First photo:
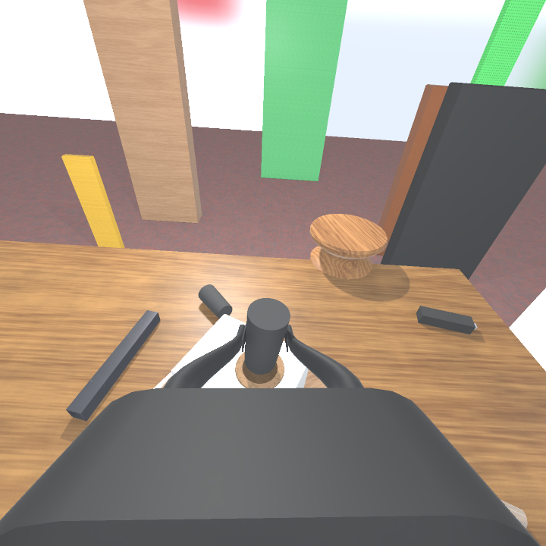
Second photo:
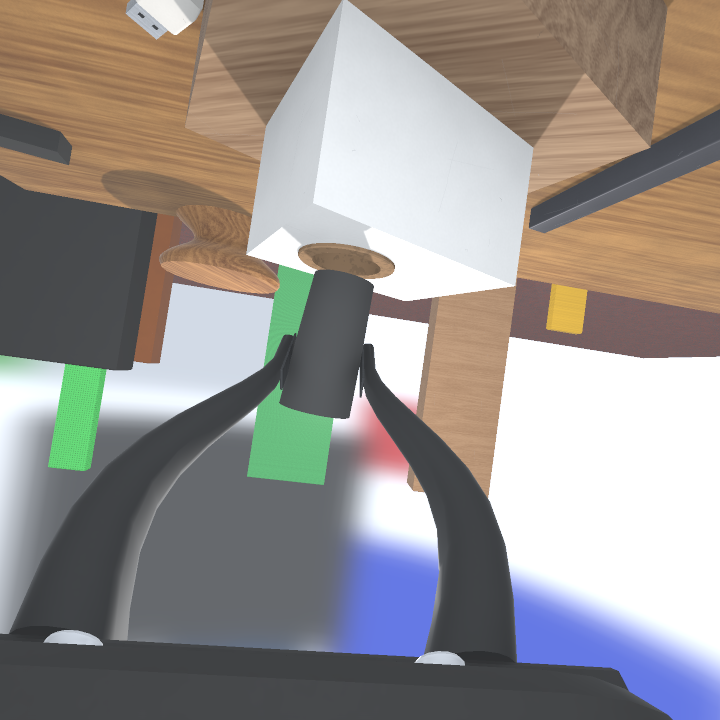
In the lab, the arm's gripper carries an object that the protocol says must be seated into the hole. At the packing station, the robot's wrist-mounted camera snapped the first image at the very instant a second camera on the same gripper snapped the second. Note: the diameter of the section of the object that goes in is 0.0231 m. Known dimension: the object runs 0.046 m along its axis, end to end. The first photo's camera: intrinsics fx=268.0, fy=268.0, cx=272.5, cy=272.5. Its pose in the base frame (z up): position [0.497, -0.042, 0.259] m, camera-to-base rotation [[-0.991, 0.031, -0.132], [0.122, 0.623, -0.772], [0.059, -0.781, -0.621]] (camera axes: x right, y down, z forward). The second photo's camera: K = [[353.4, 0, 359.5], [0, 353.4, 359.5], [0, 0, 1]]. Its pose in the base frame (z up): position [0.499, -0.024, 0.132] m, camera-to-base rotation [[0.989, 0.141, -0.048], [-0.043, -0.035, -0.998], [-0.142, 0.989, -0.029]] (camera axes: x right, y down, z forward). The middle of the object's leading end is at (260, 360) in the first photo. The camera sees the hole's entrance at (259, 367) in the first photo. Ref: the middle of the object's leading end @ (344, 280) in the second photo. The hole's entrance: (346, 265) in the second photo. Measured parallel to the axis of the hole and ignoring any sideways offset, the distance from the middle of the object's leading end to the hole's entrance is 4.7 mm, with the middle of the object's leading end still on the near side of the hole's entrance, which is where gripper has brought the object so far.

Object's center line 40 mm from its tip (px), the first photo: (267, 320)
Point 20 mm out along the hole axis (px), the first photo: (260, 349)
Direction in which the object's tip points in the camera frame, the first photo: [-0.14, 0.78, 0.61]
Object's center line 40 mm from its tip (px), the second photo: (318, 392)
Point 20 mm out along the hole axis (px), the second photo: (337, 323)
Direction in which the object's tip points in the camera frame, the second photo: [0.22, -0.97, 0.03]
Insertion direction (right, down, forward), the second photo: [0.14, -0.99, 0.03]
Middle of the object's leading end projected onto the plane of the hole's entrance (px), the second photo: (346, 267)
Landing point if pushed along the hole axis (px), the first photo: (259, 364)
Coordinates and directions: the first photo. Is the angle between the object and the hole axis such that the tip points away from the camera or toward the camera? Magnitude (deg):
0 deg
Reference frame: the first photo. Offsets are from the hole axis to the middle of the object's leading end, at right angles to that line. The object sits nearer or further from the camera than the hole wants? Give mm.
Further, 2.3 mm.
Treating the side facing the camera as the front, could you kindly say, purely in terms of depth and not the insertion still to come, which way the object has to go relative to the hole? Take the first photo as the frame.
Toward the front
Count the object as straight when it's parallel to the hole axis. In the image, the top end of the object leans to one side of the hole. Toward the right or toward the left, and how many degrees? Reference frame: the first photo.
Toward the right, 5°
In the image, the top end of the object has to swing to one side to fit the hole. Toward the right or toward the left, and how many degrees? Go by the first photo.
Toward the left, 5°
